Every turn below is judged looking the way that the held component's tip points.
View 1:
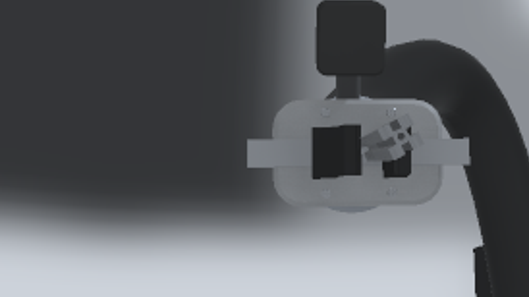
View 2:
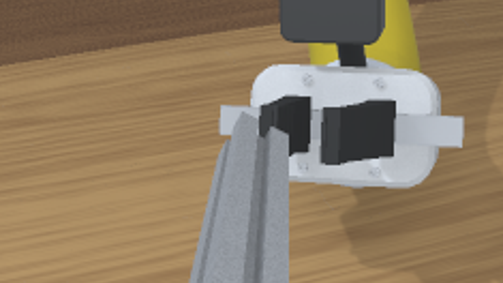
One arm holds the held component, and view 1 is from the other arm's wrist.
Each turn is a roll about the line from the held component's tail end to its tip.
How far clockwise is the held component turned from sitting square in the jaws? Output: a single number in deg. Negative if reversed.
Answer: 28
